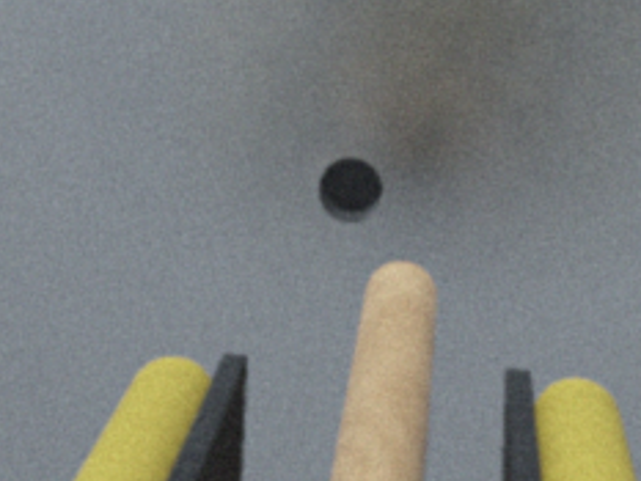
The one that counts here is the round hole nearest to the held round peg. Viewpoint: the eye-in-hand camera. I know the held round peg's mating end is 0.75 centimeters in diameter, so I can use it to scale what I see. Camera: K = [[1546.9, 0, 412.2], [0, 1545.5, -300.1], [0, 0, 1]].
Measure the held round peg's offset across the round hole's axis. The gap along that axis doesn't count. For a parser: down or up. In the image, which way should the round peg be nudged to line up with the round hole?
up

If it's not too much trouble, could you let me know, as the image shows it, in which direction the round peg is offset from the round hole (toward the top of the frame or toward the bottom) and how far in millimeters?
Toward the bottom of the frame, 4.5 mm

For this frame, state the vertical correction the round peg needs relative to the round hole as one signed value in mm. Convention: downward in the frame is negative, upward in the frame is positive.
+4.5 mm

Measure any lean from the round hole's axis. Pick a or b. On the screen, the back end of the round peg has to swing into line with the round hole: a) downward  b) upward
b

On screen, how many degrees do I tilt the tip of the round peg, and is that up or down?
5°, down

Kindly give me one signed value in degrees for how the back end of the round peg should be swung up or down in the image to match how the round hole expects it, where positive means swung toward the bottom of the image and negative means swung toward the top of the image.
-5°

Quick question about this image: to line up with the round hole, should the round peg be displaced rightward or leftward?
It should be displaced leftward.

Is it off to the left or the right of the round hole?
right

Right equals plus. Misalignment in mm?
7.4 mm
